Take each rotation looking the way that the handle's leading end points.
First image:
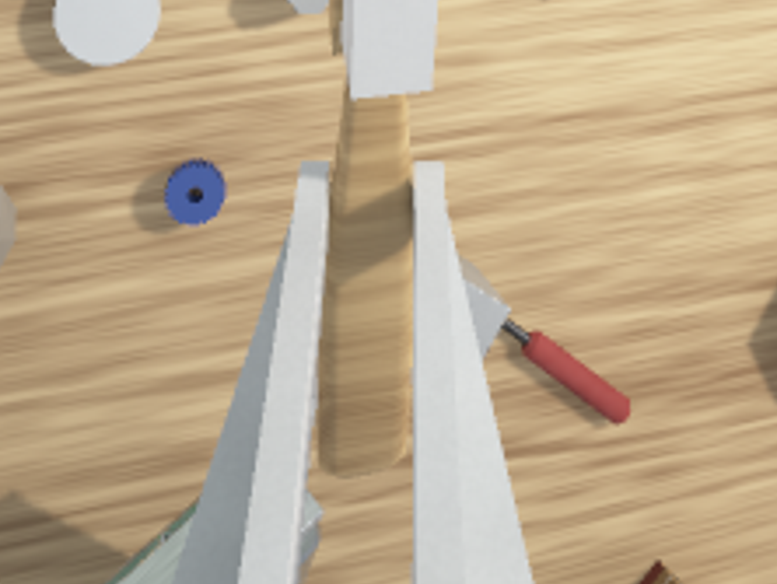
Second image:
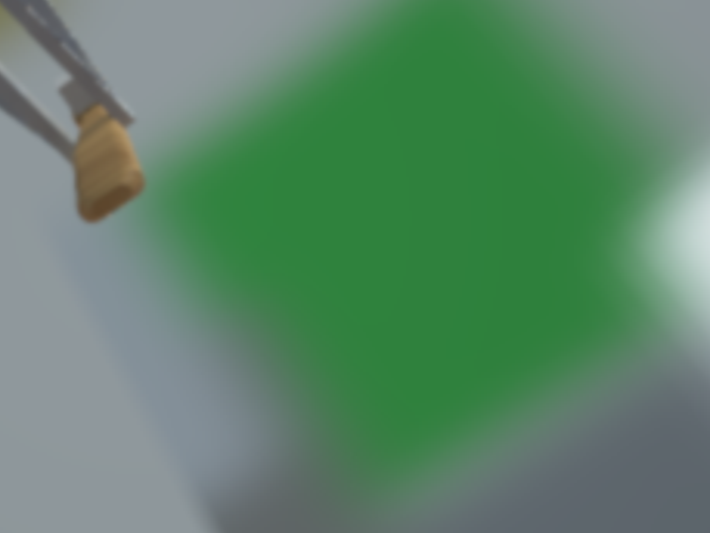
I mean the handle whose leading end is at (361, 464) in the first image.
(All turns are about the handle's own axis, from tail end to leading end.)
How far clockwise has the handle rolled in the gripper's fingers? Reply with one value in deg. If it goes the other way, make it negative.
-10
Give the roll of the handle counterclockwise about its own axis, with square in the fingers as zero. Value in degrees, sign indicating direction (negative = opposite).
10
